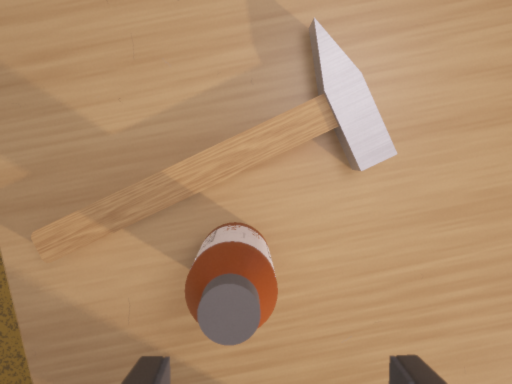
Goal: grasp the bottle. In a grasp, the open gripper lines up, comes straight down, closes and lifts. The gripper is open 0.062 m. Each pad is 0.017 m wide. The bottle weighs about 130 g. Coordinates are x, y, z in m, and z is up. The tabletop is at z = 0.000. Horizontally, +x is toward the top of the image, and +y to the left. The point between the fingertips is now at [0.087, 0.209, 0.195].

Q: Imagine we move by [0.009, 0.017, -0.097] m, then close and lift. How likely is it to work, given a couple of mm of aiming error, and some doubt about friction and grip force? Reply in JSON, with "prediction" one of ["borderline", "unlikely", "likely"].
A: {"prediction": "borderline"}

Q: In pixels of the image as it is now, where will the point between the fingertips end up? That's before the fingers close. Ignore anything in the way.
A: [231, 270]
